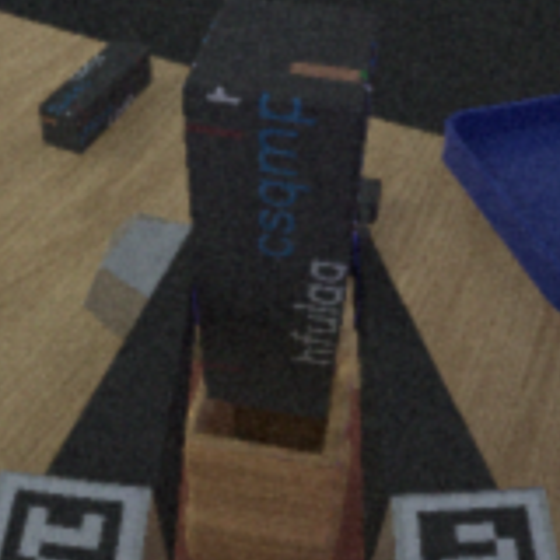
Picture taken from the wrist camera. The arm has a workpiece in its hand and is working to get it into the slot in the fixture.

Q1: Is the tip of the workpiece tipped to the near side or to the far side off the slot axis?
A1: Far side
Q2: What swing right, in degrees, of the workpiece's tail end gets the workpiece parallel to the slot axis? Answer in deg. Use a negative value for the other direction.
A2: 0
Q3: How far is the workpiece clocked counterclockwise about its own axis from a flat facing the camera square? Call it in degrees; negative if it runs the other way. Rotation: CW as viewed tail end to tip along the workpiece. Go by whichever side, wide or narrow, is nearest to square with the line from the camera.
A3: -9
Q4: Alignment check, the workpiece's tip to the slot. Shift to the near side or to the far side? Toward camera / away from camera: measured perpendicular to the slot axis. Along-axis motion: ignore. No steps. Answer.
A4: Far side
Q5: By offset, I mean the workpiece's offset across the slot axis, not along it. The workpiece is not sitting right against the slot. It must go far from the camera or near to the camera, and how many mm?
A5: Far from the camera, by 1.8 mm.
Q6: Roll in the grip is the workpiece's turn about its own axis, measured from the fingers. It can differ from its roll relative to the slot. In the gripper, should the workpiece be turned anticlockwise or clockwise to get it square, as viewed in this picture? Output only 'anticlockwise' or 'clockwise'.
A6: anticlockwise
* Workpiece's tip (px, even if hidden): [276, 362]
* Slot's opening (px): [274, 393]
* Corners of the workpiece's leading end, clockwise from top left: [234, 310], [338, 327], [322, 417], [209, 397]
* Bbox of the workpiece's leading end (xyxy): [209, 310, 338, 417]
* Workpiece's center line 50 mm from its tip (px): [284, 170]
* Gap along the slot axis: 12.5 mm
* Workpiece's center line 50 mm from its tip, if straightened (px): [285, 148]
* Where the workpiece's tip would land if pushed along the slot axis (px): [274, 400]
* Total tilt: 6°
